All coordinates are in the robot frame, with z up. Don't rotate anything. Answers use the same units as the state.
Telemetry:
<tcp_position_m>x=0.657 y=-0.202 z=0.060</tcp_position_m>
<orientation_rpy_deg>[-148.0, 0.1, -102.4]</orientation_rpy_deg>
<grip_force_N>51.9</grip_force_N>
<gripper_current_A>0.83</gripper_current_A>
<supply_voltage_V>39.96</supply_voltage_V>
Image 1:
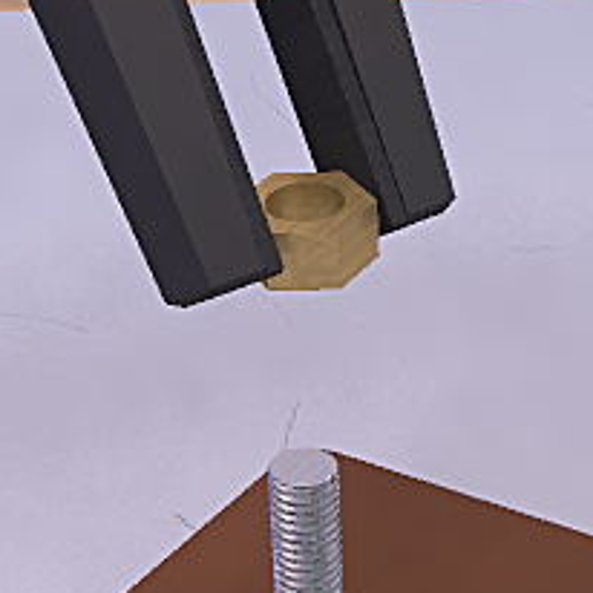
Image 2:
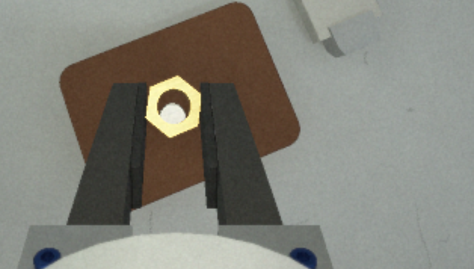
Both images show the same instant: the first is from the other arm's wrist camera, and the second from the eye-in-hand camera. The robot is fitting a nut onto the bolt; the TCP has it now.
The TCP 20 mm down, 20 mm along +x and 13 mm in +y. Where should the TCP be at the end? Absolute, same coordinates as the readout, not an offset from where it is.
x=0.677 y=-0.189 z=0.040
